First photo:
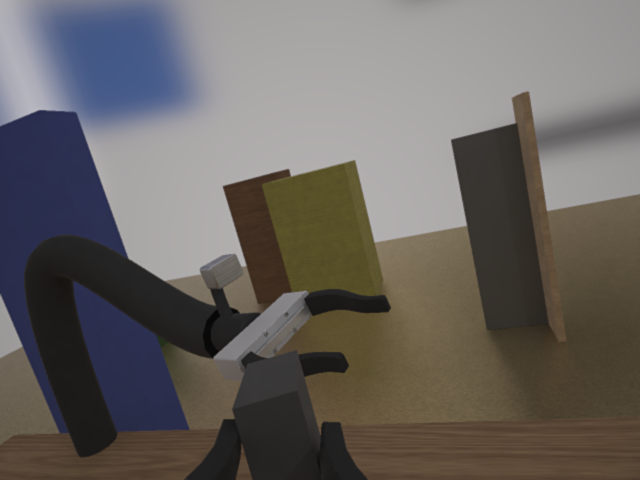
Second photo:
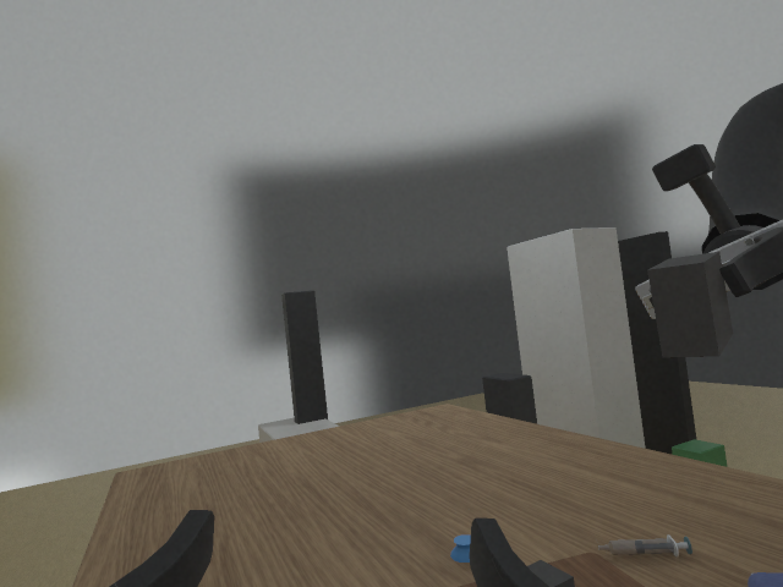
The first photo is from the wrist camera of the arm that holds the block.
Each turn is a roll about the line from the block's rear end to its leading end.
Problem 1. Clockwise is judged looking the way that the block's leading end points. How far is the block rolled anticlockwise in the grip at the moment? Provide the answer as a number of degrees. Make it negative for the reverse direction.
18.6
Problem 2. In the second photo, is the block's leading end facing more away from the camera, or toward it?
Toward
